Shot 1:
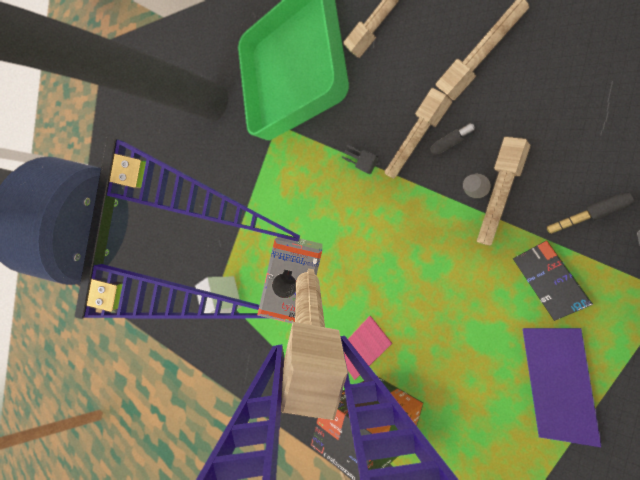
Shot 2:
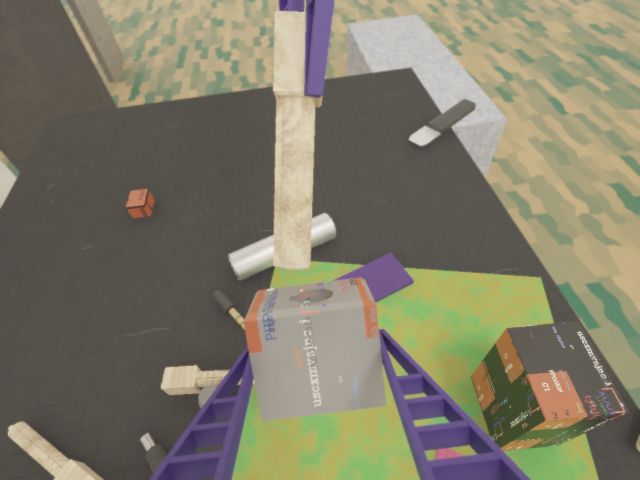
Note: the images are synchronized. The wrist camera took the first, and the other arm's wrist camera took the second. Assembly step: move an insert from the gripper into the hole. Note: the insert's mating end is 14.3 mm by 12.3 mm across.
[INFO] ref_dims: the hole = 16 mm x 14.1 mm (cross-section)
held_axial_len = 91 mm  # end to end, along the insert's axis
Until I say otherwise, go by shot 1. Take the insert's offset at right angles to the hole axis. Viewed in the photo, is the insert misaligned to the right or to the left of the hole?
Right
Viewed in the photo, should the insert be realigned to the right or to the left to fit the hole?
Left
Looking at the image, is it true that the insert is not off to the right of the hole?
No
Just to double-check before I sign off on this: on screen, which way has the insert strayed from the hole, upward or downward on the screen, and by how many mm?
Upward, 3.7 mm
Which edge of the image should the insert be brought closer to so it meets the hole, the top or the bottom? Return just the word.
bottom
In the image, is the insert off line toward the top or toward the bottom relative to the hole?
Toward the top
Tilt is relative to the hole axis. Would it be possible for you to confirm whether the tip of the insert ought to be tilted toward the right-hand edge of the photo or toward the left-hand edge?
It ought to be tilted toward the right-hand edge.
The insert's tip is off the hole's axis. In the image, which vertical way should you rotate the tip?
Down
